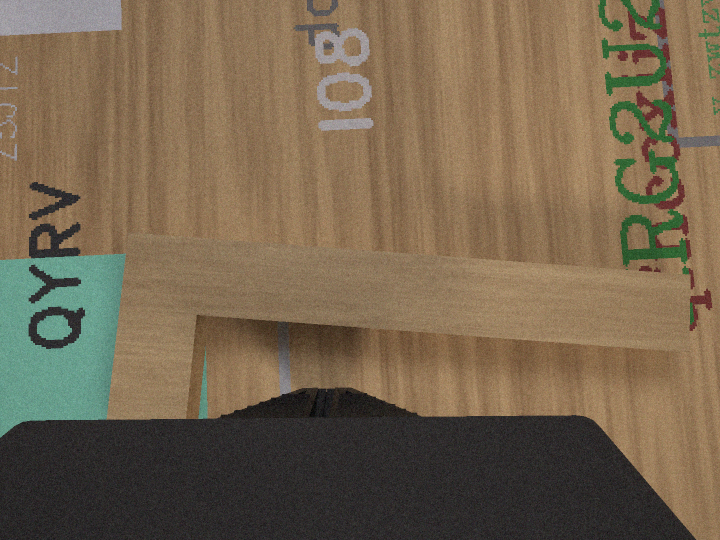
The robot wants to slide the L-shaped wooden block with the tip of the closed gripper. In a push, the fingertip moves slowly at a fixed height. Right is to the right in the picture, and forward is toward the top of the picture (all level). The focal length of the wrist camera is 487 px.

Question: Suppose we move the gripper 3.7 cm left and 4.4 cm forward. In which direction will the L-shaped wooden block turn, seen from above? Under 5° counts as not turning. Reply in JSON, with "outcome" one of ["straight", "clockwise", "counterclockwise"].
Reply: {"outcome": "clockwise"}
